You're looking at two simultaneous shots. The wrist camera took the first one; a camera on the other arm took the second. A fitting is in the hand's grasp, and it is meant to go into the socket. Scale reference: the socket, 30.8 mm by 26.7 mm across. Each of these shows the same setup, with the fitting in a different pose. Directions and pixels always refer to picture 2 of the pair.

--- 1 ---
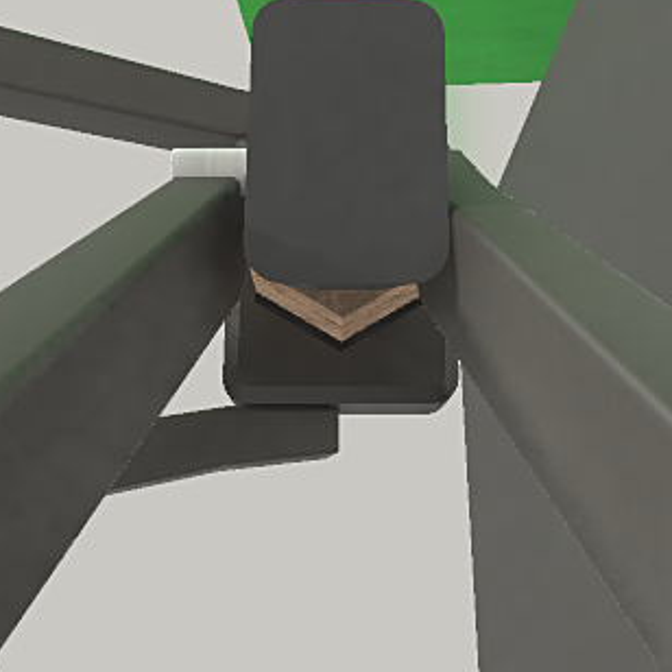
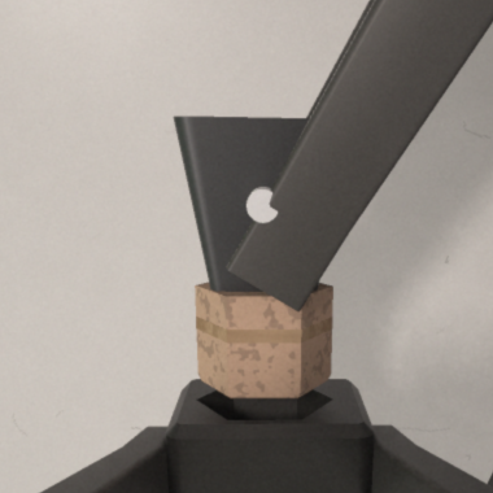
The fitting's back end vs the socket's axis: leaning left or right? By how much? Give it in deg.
0°
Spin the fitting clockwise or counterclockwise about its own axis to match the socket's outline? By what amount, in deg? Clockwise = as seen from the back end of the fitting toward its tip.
0°
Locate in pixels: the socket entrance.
x=265, y=399
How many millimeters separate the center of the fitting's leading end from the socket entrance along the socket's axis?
4 mm

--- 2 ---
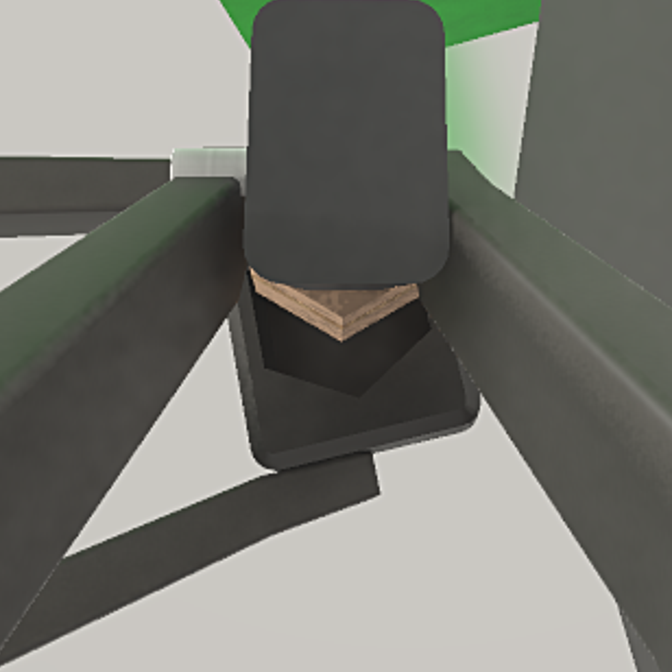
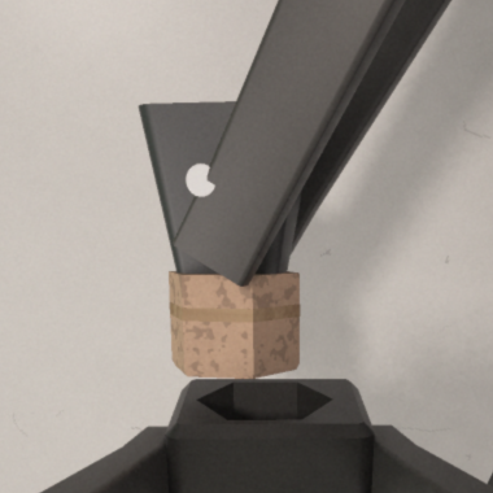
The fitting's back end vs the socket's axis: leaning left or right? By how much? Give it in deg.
0°
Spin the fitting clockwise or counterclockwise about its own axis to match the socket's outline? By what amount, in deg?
counterclockwise, 12°
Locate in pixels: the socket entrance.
x=265, y=399
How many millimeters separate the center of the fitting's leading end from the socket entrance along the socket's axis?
7 mm

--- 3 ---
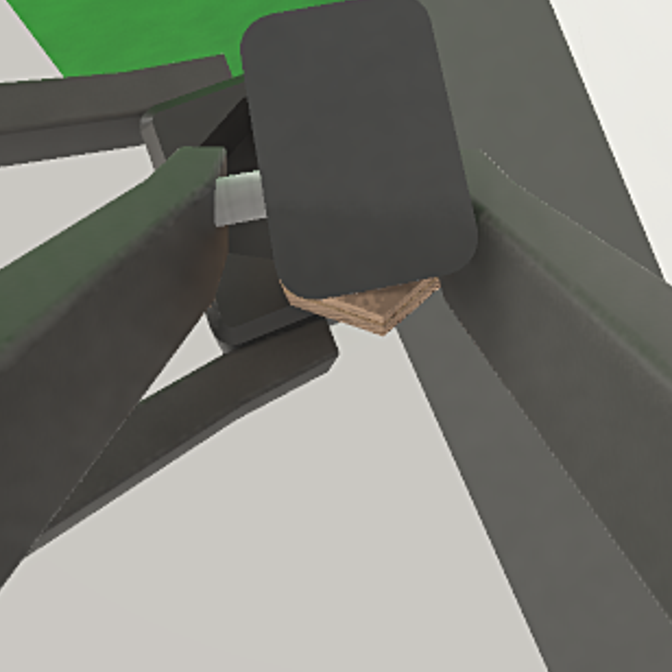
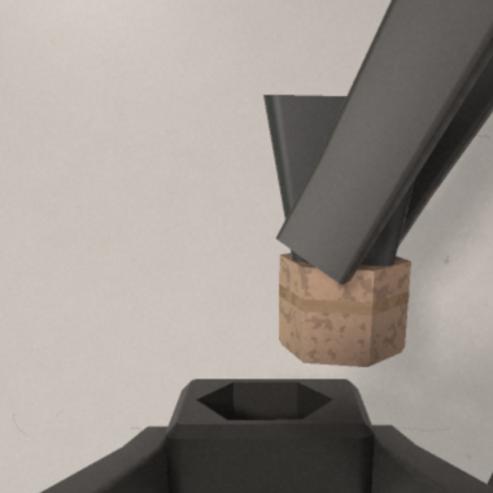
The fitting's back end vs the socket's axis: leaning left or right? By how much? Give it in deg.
0°
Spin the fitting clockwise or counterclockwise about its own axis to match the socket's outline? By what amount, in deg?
counterclockwise, 11°
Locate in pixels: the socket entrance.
x=265, y=399
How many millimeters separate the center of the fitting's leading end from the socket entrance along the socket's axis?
9 mm

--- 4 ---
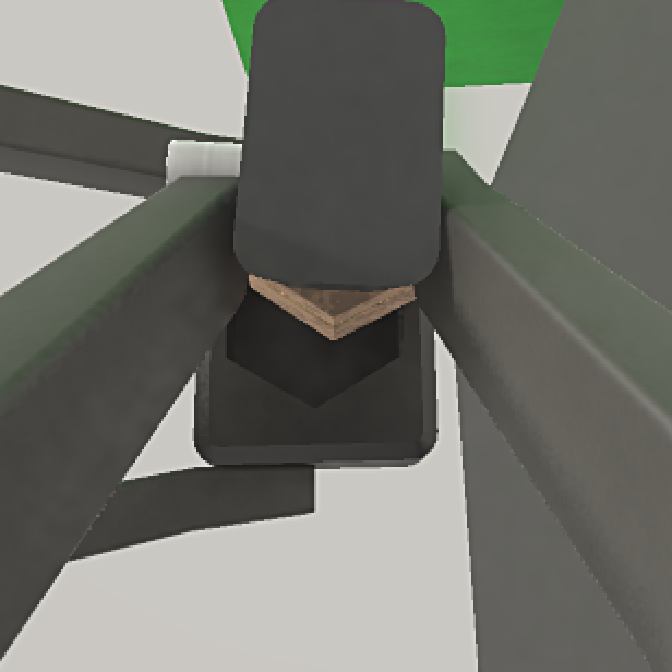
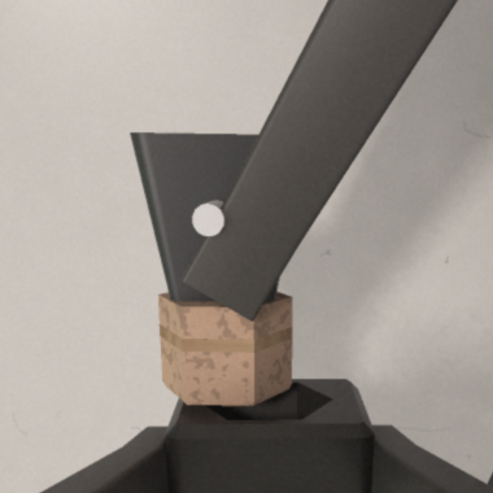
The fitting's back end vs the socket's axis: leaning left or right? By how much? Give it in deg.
0°
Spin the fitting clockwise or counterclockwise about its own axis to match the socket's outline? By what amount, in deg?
counterclockwise, 4°
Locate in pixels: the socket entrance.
x=265, y=399
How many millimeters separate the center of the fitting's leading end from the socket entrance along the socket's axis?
2 mm

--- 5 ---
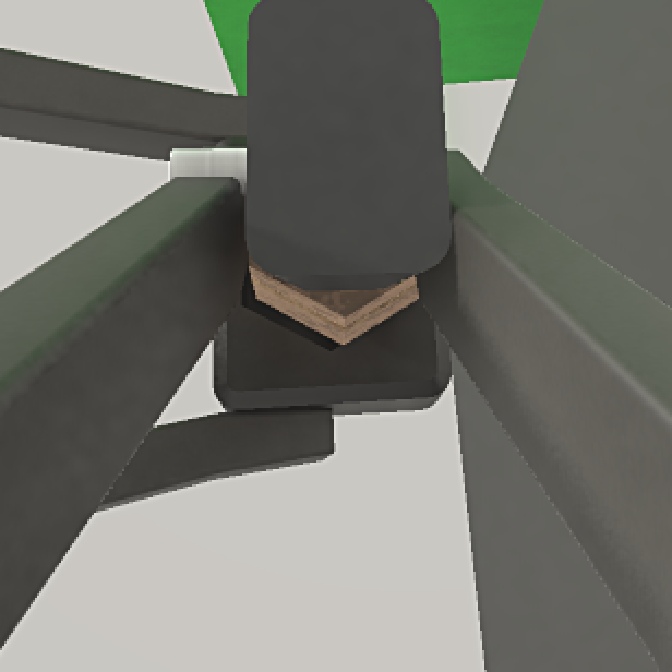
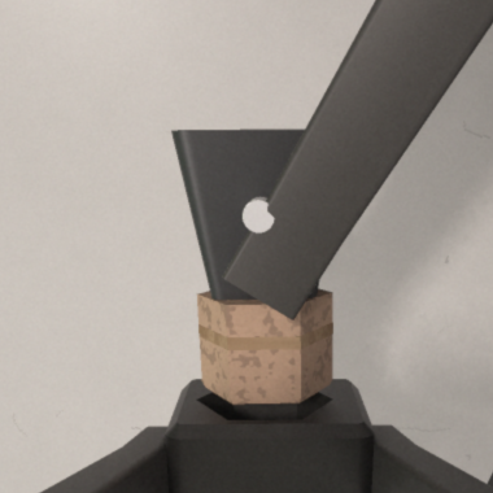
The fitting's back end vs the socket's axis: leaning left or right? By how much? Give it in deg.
left, 1°
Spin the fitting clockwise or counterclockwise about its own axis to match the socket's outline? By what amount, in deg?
counterclockwise, 1°
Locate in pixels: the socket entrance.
x=265, y=399
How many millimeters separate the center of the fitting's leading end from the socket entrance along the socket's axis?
2 mm

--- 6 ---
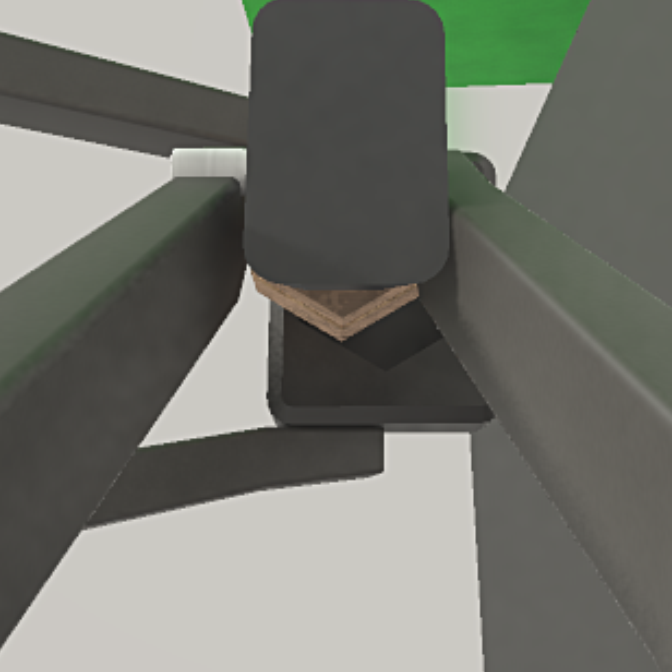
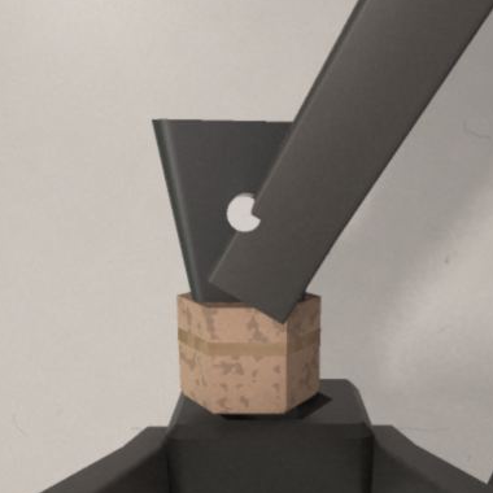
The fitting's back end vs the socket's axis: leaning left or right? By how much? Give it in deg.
0°
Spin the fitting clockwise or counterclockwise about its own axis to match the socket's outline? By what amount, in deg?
0°
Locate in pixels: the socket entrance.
x=265, y=399
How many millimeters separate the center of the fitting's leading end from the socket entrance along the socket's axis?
4 mm
